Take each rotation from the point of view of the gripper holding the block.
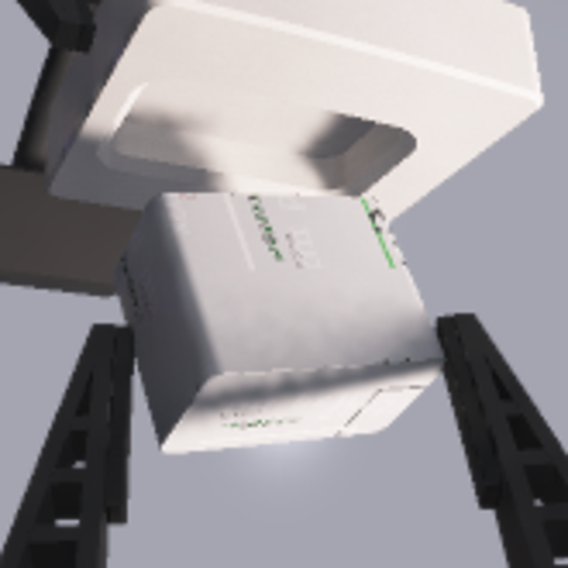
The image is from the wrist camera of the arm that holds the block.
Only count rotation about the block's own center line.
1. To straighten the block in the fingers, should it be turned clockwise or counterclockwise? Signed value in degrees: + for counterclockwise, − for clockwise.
22

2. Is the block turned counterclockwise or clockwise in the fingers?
Clockwise
